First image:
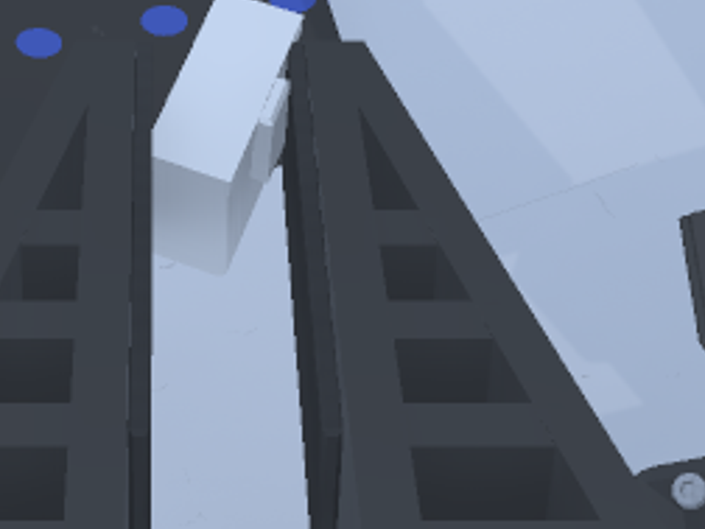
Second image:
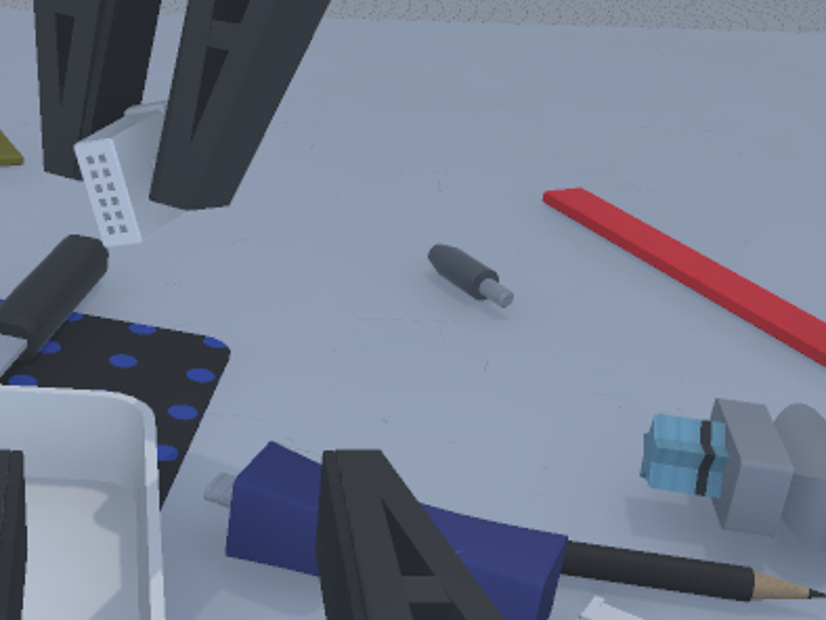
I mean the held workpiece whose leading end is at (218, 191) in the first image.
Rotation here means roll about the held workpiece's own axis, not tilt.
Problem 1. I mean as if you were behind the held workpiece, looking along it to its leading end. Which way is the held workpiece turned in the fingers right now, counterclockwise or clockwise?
Clockwise

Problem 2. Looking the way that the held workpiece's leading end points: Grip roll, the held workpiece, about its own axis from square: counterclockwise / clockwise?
Clockwise

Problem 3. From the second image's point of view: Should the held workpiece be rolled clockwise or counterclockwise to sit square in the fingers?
Clockwise

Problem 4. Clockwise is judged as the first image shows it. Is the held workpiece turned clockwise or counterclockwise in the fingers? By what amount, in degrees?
22 degrees clockwise
